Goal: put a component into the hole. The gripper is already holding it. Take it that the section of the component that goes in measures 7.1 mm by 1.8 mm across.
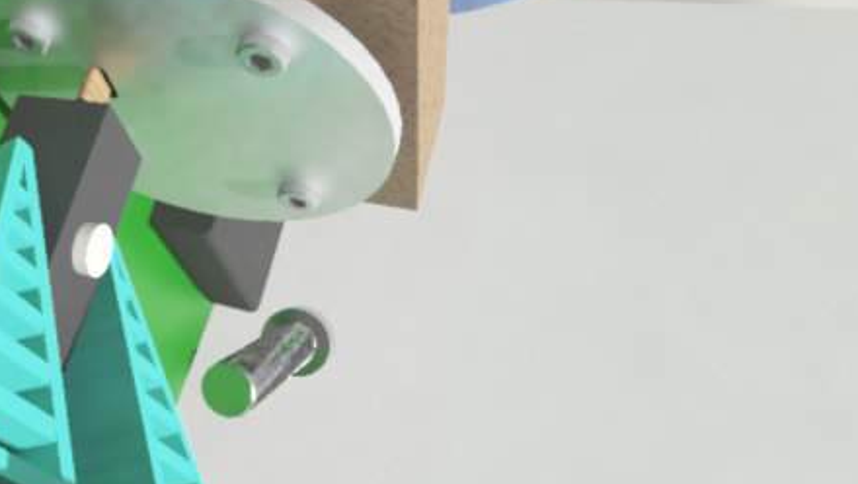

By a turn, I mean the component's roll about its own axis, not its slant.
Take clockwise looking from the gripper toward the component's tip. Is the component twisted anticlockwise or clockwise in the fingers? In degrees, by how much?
15 degrees clockwise

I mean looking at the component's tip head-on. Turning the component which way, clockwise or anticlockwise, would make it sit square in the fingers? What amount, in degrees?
15 degrees clockwise
